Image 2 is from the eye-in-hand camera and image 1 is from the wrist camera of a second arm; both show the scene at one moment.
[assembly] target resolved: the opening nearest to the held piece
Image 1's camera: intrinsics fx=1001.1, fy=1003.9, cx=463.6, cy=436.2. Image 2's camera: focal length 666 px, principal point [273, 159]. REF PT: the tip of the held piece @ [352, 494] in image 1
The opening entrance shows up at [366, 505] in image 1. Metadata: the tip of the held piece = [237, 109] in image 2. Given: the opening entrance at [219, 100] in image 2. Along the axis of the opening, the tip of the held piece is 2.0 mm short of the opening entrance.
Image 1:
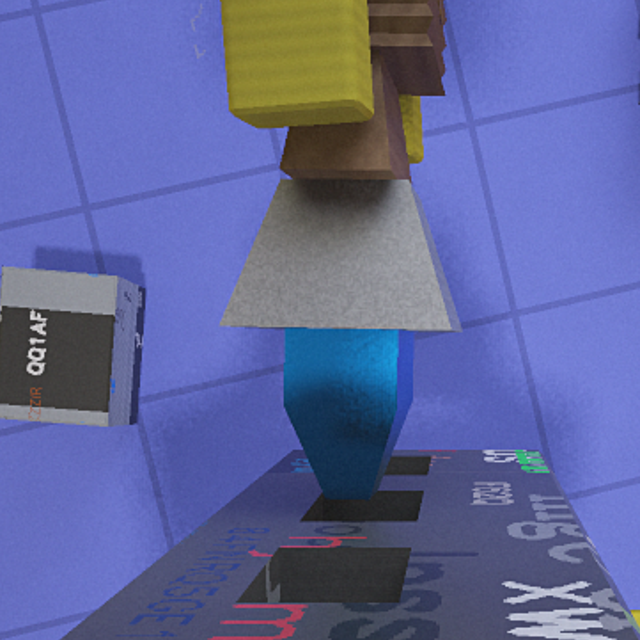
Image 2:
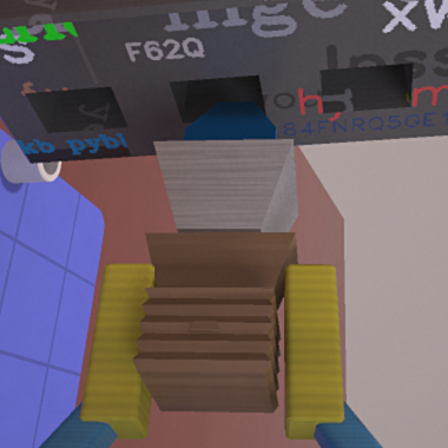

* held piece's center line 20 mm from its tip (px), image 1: [353, 320]
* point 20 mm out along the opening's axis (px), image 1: [364, 337]
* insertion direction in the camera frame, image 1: [0.00, 0.99, 0.12]
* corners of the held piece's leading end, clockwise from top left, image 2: [219, 101], [253, 101], [255, 117], [222, 117]
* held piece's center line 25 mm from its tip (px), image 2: [228, 205]
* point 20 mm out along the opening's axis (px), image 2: [213, 174]
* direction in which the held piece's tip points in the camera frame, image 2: [0.04, -0.77, 0.63]
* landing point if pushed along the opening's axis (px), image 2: [238, 102]
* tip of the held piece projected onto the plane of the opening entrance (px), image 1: [352, 511]
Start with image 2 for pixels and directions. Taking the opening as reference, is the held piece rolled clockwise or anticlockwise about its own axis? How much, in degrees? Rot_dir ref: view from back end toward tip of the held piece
3° clockwise
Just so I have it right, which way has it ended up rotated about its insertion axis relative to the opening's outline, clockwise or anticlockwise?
Clockwise
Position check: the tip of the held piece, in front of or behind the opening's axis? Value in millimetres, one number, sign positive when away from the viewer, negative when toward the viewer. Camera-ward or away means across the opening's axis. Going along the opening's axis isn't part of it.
0
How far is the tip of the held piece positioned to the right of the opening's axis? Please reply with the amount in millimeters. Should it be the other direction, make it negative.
4
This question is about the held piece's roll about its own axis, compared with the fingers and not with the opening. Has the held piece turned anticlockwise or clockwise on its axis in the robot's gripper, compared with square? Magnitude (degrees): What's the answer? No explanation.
4° anticlockwise
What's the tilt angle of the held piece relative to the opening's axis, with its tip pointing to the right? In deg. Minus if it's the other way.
2
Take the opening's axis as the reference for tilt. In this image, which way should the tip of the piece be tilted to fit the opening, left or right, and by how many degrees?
Left, 2 degrees
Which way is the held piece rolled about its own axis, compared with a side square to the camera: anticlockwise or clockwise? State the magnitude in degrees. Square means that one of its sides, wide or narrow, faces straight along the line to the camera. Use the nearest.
10° anticlockwise
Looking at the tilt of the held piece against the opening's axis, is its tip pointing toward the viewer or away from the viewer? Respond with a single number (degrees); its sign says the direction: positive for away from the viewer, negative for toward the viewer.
1
